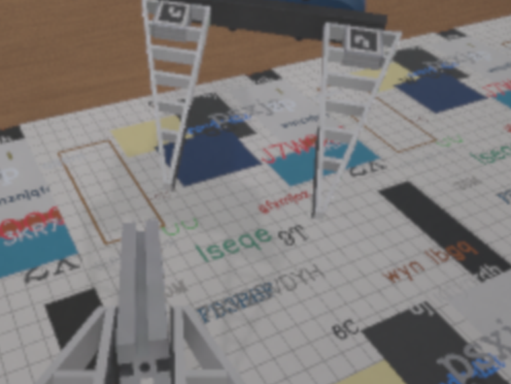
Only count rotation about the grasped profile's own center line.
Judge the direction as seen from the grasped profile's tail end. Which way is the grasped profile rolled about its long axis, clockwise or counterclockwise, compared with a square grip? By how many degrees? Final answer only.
6° counterclockwise
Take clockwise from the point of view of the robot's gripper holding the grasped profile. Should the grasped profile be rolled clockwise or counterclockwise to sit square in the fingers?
Clockwise
